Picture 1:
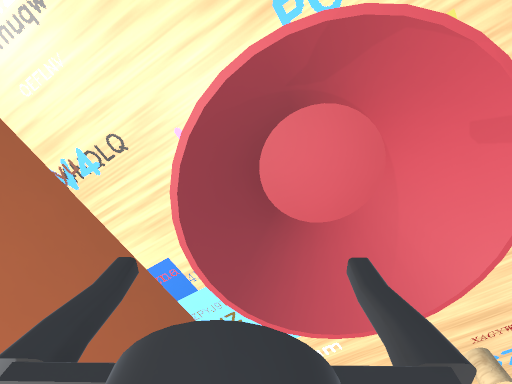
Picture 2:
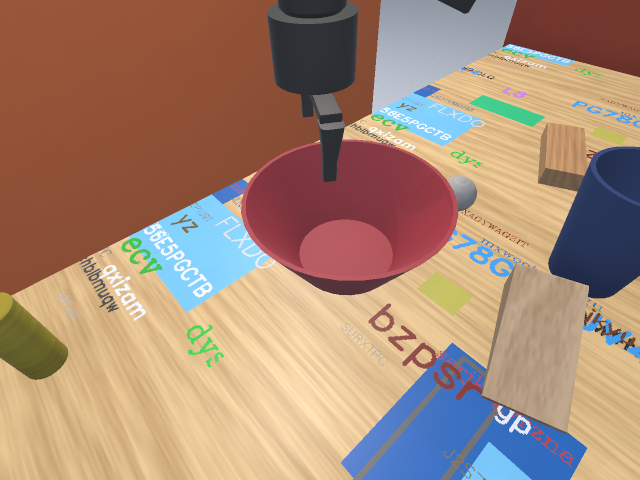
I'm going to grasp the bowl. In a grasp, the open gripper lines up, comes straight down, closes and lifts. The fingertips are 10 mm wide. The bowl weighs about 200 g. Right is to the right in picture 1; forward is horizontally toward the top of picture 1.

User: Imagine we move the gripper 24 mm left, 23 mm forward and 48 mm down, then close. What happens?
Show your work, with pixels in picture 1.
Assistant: Open fingertips: (123, 177) and (285, 176)
Their height above the table: 42 mm
Way in: clear.
The fingers overlap it by 28 mm from their tips.
Width at the pads: 17 mm
Once gripped, the pads press on it about 20° from head-on.
Weight: about 200 g
Center of mass: (330, 182), 75 mm horizontally from the middle of where it's gripped
That's more twist than the pads can resist.
Answer: It swings in the fingers, since they grip too far from its center of mass.

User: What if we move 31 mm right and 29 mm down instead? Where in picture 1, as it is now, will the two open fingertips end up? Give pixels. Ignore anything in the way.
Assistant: (217, 231) and (391, 231)
